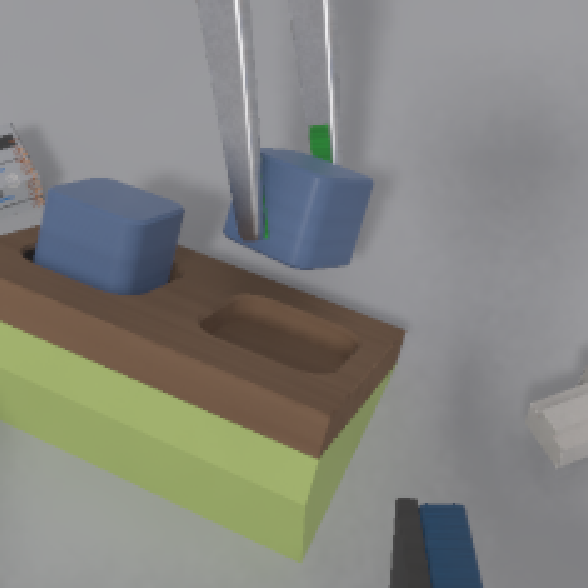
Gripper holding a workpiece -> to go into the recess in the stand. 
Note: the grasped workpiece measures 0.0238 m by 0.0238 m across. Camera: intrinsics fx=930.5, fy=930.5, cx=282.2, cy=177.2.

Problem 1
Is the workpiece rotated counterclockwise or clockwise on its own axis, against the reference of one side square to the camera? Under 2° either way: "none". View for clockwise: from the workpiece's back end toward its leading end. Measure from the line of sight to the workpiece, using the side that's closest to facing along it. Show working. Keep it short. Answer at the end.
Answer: Across its leading end, its midline runs from (248, 233) to (326, 268)
Square to the camera, that would run from (238, 236) to (334, 264)
So it's rolled about 32° clockwise
Final answer: clockwise
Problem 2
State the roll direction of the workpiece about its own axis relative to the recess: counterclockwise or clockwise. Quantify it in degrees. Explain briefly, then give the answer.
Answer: Across its leading end, its midline runs from (248, 233) to (326, 268)
Matched to the recess, that would run from (242, 234) to (332, 267)
So it's rolled about 15° clockwise
Final answer: 15° clockwise
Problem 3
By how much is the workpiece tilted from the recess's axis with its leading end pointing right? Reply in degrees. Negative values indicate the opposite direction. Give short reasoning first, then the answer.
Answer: Leading end at (286, 250)
20 mm back along its center line: (310, 165)
If it were straight, that would be at (308, 165)
The difference has a component of 1.9 px right
At about 4.55 px/mm, that's 1.9 / 4.55 = 0.4 mm
Its back end leans asin(0.4 / 20) = 1° that way, so its leading end points left
Final answer: -1
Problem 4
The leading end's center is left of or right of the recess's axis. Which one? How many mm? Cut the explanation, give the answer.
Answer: 3.4 mm left
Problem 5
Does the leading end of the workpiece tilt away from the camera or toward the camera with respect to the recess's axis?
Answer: toward
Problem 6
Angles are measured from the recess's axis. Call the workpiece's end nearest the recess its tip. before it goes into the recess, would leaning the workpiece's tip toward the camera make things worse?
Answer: yes
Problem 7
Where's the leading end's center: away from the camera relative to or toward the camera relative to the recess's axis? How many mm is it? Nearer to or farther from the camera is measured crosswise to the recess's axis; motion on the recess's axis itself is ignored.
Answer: 22.9 mm away
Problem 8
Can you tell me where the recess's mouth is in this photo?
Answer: (281, 330)
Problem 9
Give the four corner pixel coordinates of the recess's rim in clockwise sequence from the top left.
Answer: (188, 324), (246, 290), (366, 336), (323, 379)
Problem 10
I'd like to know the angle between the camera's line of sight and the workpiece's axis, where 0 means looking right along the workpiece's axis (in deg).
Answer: 77
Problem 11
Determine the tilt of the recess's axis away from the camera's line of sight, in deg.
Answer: 69
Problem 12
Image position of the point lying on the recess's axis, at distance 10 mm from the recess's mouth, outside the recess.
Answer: (293, 285)
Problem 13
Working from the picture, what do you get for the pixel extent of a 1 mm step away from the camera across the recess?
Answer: 1.8
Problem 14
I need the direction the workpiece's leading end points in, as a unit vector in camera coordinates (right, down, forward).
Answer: [-0.27, 0.95, 0.15]
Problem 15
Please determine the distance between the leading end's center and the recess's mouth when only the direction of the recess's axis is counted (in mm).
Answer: 9.8
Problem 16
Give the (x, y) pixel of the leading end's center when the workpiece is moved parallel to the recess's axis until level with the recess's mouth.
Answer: (275, 290)
